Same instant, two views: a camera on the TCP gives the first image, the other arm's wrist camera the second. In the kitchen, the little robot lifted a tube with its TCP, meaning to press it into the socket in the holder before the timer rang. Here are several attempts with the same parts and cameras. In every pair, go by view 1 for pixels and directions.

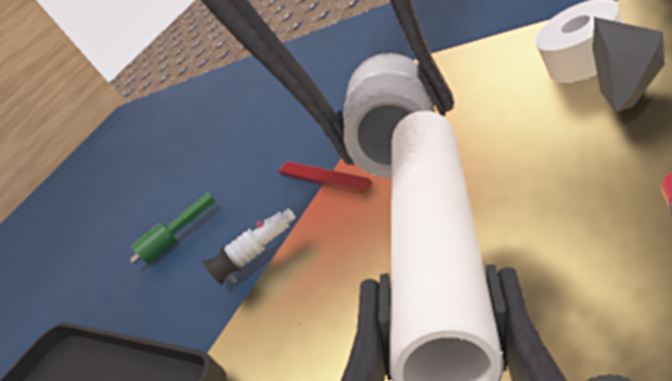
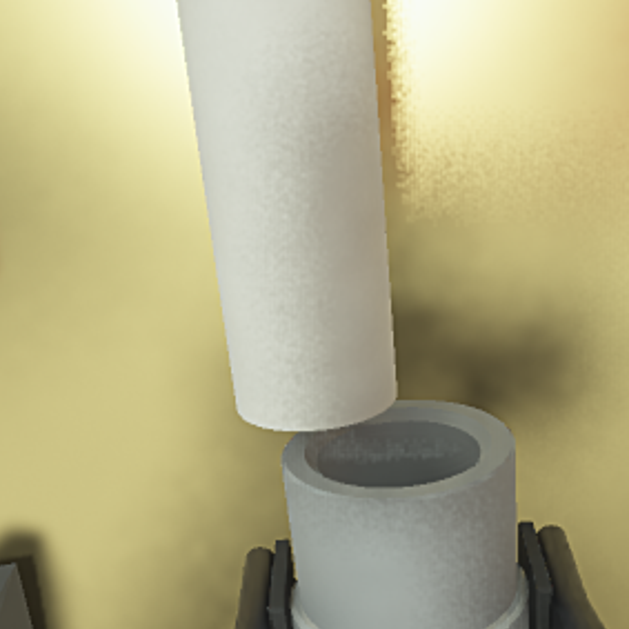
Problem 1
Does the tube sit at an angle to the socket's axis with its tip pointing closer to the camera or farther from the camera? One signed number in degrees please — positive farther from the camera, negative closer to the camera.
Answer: -1
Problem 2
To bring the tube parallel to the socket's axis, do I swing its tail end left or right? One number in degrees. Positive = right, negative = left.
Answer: 0
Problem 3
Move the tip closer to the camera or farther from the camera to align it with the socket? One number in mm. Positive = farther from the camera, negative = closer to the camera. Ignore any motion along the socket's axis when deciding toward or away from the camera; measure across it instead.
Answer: -0.5
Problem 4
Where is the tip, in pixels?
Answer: (424, 142)
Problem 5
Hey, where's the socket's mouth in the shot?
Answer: (388, 137)
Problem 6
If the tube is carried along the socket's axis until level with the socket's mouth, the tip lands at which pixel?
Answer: (423, 137)
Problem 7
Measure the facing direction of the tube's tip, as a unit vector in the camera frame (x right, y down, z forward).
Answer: [-0.02, -0.53, 0.85]

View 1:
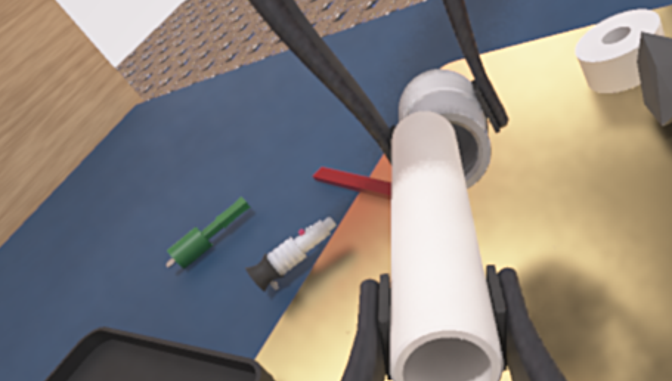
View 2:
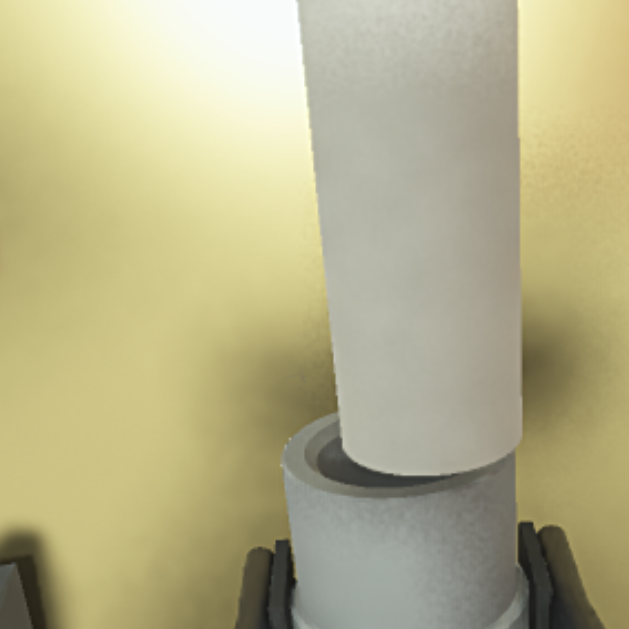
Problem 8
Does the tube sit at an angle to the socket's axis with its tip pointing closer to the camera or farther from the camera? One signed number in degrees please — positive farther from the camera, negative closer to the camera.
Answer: 0
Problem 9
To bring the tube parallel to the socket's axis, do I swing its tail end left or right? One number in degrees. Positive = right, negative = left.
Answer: 0
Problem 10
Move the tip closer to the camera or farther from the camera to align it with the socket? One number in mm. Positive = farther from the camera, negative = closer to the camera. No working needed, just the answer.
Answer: 7.7
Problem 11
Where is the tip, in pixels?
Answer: (424, 142)
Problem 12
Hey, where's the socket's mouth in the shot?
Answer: (447, 154)
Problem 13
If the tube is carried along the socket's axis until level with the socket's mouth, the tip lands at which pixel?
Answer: (423, 136)
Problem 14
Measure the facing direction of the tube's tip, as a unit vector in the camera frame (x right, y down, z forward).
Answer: [-0.02, -0.53, 0.85]

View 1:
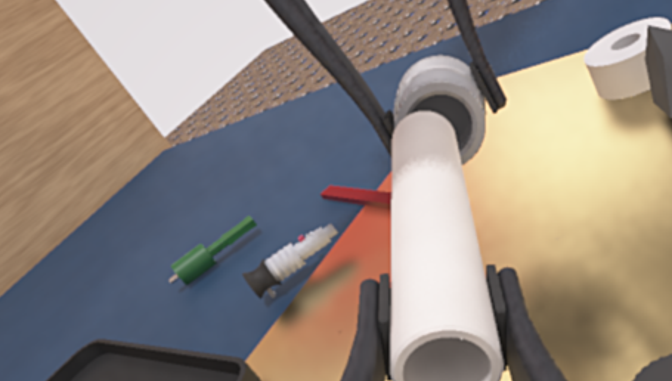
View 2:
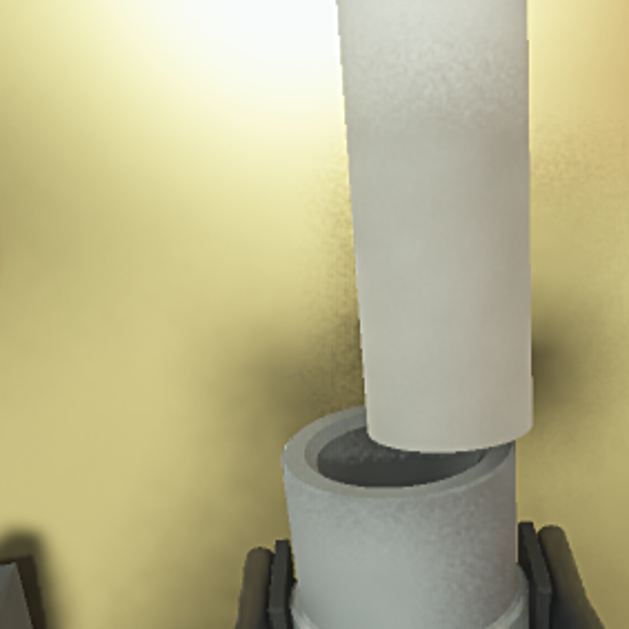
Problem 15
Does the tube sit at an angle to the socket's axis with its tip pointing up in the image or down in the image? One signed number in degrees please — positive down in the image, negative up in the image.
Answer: -6
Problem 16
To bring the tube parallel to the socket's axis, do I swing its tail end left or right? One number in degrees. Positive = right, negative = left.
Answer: -3
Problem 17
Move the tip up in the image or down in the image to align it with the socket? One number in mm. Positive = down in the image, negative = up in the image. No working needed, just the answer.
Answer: -4.4
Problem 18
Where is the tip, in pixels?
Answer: (424, 142)
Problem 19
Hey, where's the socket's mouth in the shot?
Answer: (440, 127)
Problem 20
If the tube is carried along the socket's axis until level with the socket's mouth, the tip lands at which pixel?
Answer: (424, 141)
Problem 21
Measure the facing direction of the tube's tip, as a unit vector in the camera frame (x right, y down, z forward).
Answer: [-0.02, -0.53, 0.85]

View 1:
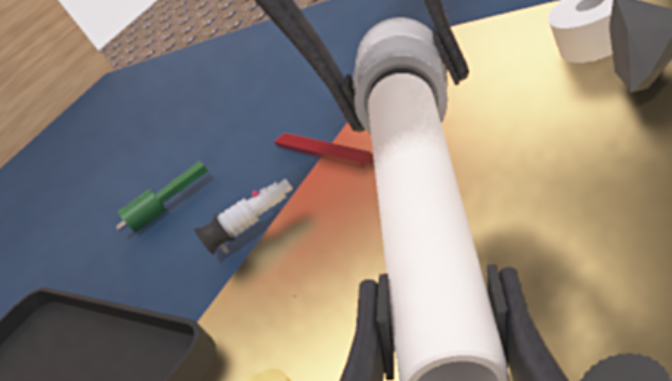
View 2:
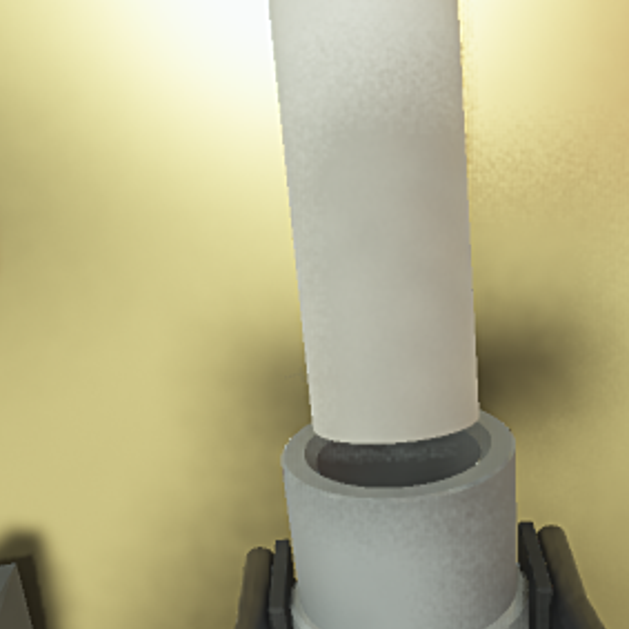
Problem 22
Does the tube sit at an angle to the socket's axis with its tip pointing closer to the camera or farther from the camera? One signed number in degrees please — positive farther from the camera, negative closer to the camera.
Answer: -9
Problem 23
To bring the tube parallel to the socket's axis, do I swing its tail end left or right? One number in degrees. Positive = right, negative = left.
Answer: -4
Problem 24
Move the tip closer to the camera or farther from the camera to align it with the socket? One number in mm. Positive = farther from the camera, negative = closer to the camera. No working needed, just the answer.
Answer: 0.1
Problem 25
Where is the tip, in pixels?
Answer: (401, 105)
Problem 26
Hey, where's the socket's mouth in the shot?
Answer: (401, 102)
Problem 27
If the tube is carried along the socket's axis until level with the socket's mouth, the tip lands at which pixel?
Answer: (401, 101)
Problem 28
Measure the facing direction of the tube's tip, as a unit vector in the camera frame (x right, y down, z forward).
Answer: [-0.10, -0.65, 0.75]

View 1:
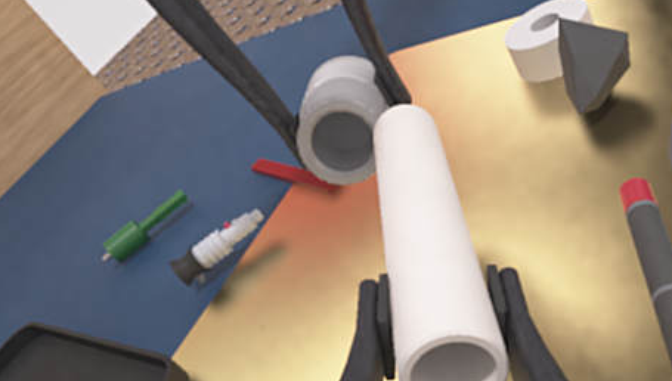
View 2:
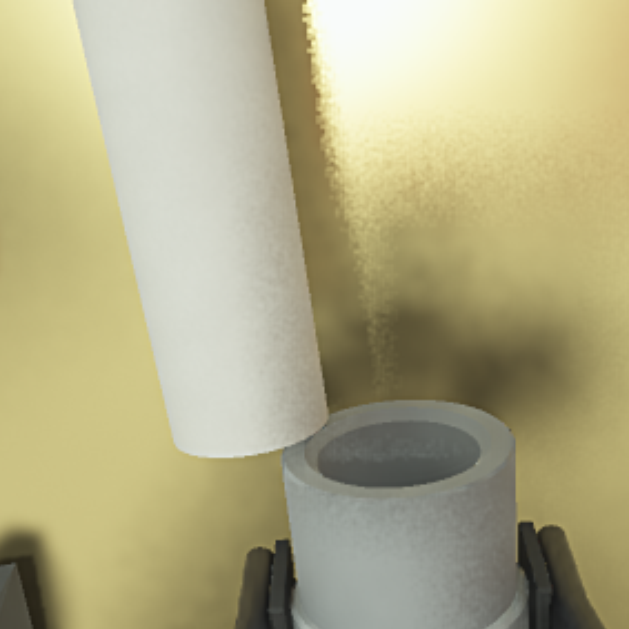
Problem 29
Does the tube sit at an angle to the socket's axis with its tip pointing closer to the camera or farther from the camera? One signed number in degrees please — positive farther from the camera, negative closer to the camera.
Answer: -1
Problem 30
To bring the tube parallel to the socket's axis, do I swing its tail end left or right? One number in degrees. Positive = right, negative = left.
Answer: -4
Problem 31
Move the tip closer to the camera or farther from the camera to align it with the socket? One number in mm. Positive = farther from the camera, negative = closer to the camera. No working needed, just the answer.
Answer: 4.7
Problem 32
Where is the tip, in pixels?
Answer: (405, 135)
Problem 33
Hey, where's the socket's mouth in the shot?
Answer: (342, 143)
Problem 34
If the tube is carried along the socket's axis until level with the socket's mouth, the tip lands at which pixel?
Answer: (405, 134)
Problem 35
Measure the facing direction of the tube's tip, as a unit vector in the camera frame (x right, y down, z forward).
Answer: [-0.08, -0.56, 0.83]

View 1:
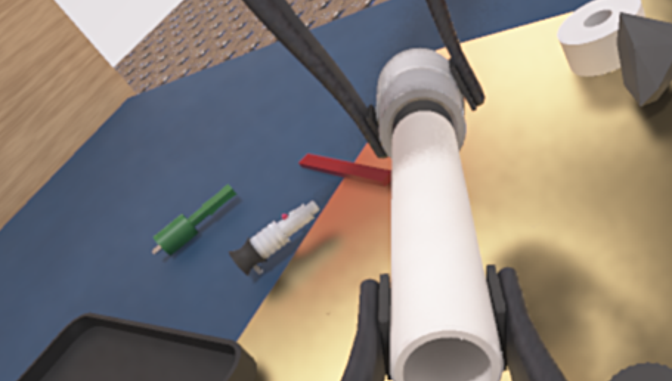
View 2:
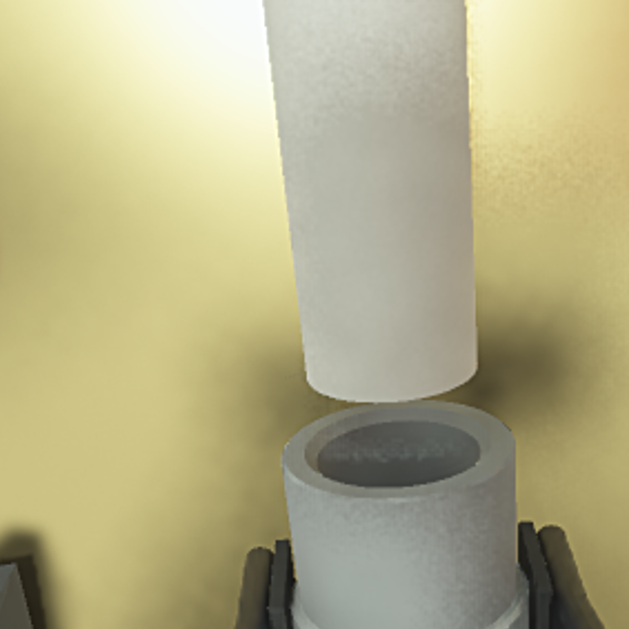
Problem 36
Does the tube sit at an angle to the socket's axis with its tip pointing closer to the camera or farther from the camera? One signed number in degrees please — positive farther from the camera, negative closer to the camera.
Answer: 0
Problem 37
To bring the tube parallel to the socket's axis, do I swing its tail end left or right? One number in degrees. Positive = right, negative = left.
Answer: 0
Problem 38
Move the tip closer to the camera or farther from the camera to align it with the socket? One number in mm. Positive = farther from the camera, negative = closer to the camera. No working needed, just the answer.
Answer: 0.0
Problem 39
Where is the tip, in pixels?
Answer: (424, 142)
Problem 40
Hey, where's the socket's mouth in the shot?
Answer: (422, 131)
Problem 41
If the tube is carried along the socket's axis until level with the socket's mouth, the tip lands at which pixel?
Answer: (422, 131)
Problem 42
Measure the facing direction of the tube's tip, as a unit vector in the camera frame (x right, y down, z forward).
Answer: [-0.02, -0.53, 0.85]
